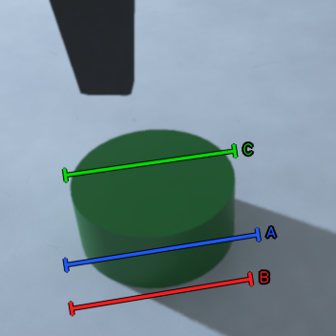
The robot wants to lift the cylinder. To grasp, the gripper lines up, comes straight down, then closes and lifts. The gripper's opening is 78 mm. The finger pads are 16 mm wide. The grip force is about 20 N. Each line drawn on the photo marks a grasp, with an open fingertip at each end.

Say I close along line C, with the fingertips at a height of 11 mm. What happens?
A finger catches its edge, and pushes it aside.
